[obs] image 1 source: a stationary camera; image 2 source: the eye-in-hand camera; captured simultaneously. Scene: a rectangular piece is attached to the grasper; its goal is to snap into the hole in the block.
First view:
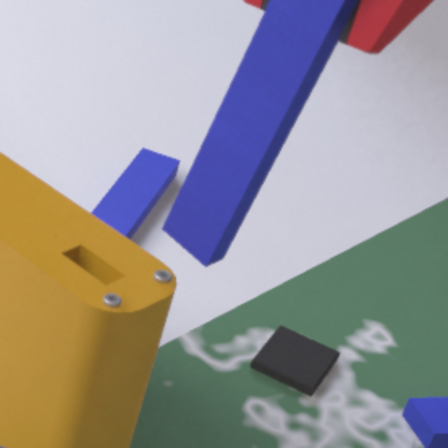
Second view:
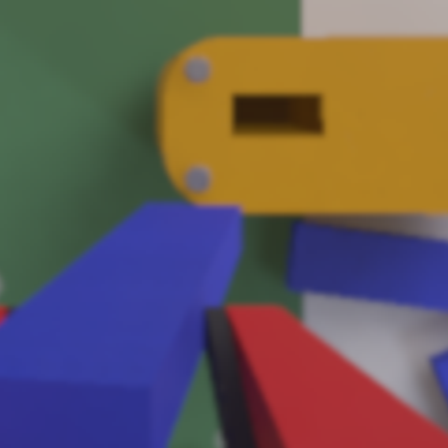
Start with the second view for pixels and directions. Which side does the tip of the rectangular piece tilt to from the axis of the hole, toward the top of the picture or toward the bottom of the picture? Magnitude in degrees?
0°

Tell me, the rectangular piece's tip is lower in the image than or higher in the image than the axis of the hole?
lower

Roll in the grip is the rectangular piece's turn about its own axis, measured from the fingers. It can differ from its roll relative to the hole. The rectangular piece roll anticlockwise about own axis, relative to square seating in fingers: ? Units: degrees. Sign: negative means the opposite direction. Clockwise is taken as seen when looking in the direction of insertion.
0

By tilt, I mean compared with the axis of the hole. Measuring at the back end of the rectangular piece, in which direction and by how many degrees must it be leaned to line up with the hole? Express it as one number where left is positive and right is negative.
-9°
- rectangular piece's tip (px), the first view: [192, 243]
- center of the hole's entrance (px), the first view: [93, 264]
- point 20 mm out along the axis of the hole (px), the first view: [109, 196]
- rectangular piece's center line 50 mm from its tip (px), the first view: [275, 77]
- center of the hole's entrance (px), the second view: [277, 114]
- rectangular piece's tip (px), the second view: [193, 226]
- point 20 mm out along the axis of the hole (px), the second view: [295, 119]
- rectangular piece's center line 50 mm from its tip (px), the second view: [145, 290]
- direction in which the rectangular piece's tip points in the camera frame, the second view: [0.22, 0.03, 0.98]
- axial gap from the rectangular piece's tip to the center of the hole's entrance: 8.8 mm
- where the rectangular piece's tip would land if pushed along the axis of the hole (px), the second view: [190, 218]
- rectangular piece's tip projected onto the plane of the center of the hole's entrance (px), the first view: [183, 273]

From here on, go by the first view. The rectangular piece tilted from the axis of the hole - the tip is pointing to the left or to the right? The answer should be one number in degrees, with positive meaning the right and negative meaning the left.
-8

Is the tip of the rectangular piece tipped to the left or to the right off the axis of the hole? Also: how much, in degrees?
left, 8°

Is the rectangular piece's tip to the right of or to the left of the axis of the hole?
right
